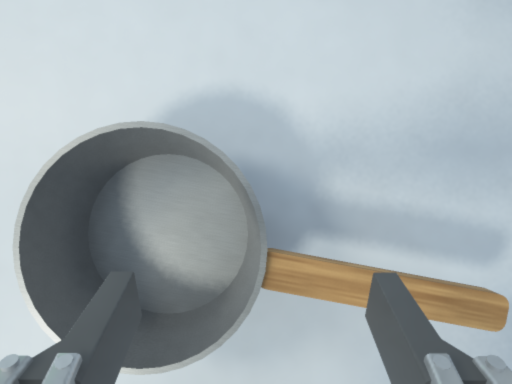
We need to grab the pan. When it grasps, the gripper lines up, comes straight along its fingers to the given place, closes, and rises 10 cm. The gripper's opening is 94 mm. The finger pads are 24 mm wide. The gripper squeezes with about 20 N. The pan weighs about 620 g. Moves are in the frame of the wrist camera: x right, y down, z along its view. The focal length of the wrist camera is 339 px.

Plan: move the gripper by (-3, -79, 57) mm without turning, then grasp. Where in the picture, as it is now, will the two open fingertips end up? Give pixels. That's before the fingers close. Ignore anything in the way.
(167, 127) and (330, 128)

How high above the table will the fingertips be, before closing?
62 mm

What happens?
A finger hits the pan on the way in.

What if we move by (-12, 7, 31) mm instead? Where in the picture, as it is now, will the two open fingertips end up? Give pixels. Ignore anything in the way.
(134, 290) and (323, 291)

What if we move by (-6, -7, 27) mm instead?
(144, 263) and (337, 264)

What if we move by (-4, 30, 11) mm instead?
(137, 355) and (351, 355)
